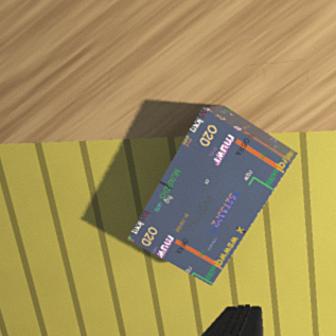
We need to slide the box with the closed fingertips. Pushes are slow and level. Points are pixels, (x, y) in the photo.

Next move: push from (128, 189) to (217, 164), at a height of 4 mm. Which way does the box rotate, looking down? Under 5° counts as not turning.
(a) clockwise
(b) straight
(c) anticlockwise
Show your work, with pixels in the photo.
In the photo, it goes mostly right.
The center of mass is at (218, 193). Projected to the push's height, it's at (225, 187).
The push's line passes above the center of mass.
Pushing right, above the center of mass, turns it clockwise.
Answer: a
